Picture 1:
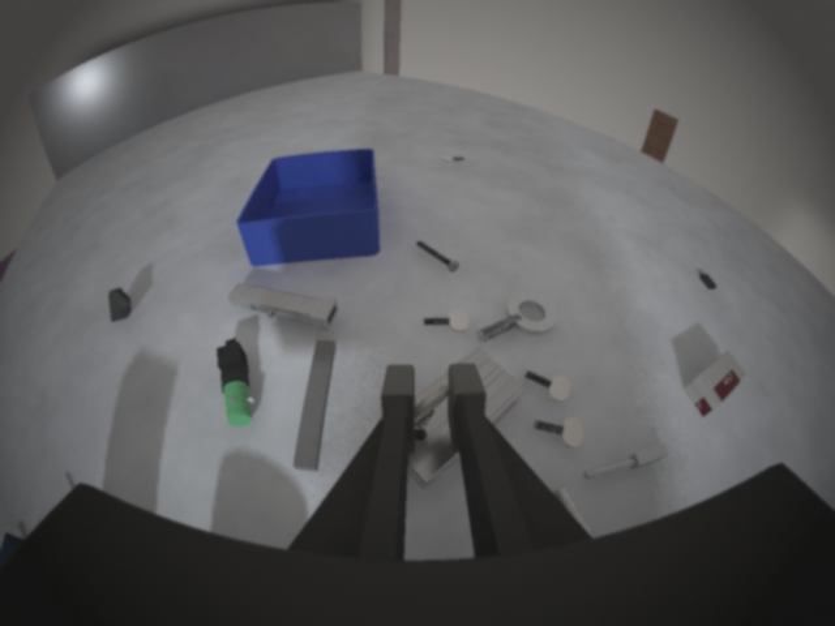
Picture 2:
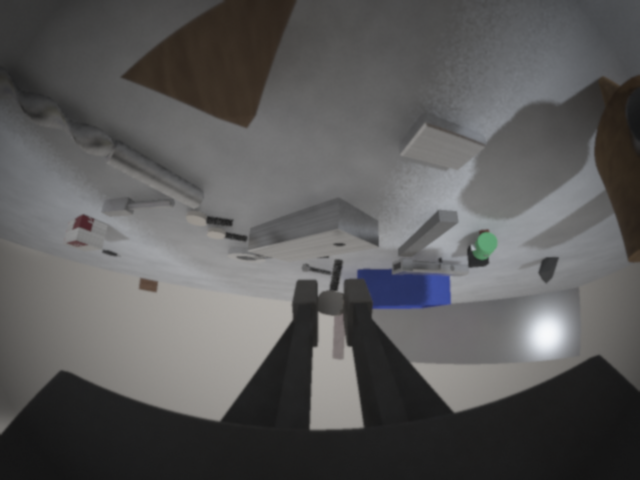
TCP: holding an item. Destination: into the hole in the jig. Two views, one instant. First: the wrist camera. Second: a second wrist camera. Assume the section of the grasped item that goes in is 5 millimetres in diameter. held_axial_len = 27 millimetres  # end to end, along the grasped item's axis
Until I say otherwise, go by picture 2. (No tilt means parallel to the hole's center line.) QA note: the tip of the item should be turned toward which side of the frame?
Left
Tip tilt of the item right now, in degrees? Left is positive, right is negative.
-9°
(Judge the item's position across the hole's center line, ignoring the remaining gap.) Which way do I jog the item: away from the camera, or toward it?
toward
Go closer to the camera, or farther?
Closer.
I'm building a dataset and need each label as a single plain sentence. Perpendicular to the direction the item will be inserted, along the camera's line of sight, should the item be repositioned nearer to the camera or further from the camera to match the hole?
It should be repositioned nearer to the camera.
